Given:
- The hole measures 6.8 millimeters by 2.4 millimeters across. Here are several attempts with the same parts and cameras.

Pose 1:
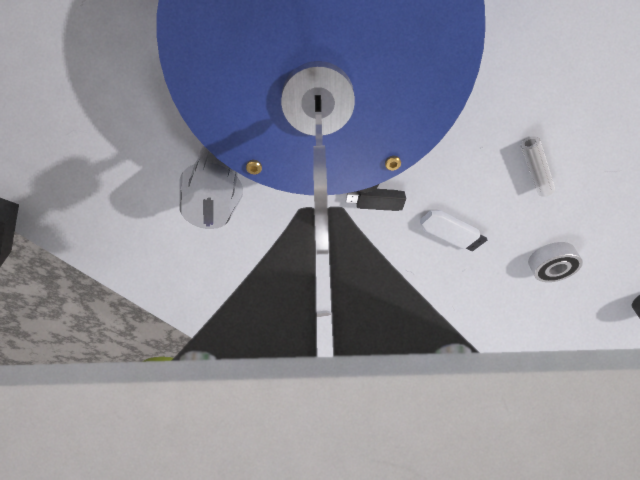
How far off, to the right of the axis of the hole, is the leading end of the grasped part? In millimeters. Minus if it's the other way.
0.0
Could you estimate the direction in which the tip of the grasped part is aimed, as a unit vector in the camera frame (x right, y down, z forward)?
[-0.02, -0.73, 0.68]

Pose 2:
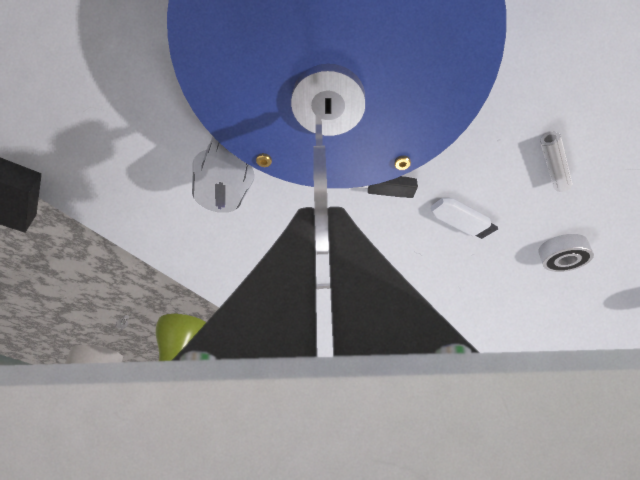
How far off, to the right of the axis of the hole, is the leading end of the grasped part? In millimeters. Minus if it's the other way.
-3.2
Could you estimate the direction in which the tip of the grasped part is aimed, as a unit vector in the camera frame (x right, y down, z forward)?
[-0.02, -0.73, 0.68]

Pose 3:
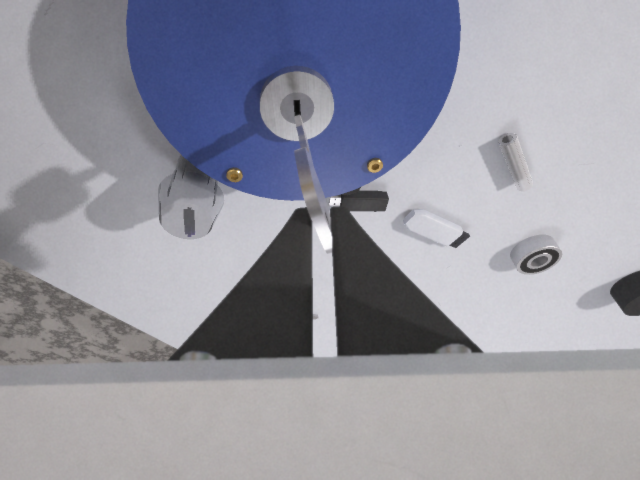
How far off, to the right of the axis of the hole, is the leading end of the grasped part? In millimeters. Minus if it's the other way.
0.0
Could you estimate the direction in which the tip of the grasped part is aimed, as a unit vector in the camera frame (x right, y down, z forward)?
[-0.15, -0.72, 0.67]

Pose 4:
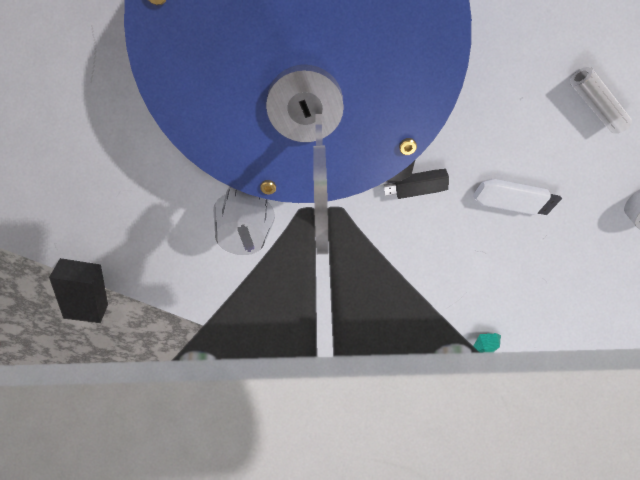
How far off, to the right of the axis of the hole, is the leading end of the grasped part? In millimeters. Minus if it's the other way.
4.7
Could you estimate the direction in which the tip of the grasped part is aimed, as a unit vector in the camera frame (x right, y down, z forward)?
[-0.02, -0.73, 0.68]

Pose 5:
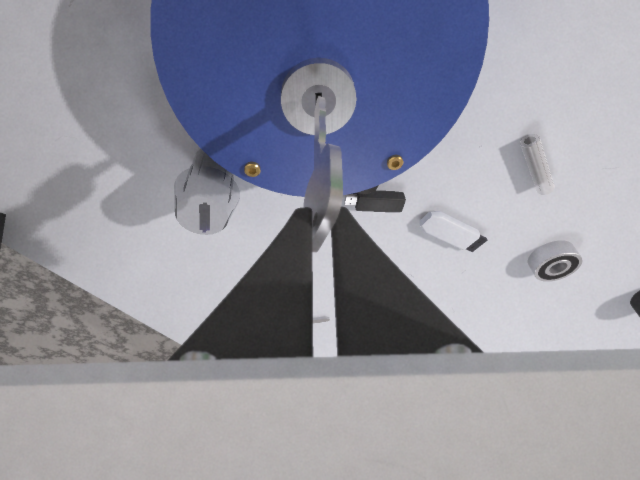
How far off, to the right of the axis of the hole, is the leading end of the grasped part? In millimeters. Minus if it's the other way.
0.7
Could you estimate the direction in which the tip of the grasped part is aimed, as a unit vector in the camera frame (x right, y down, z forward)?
[0.00, -0.82, 0.57]

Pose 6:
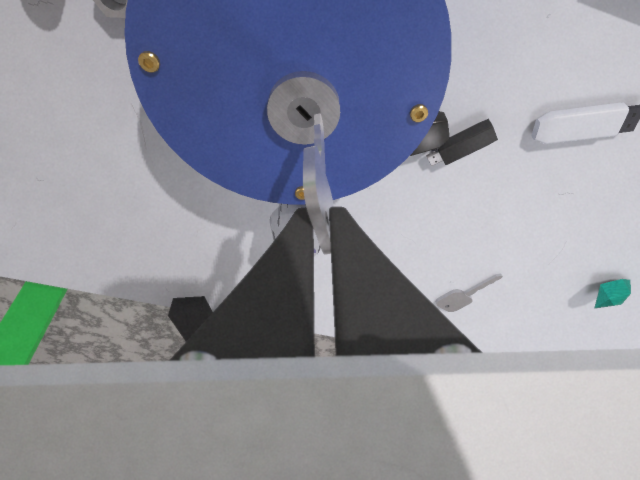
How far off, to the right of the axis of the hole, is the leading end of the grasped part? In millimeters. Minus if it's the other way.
5.3
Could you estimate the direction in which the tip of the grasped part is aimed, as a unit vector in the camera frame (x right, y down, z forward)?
[-0.02, -0.73, 0.68]

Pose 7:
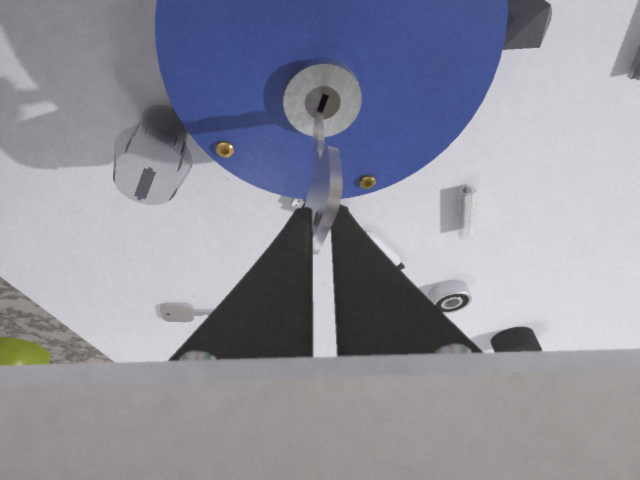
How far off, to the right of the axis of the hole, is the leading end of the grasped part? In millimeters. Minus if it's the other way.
-2.2
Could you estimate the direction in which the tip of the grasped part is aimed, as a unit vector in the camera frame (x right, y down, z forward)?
[-0.02, -0.73, 0.68]

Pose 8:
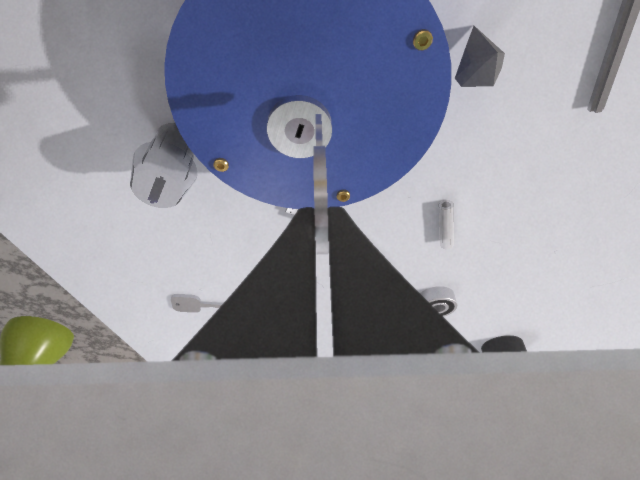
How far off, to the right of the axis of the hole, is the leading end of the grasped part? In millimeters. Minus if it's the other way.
7.2
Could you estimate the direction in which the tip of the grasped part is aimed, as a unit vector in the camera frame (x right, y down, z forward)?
[-0.02, -0.73, 0.68]
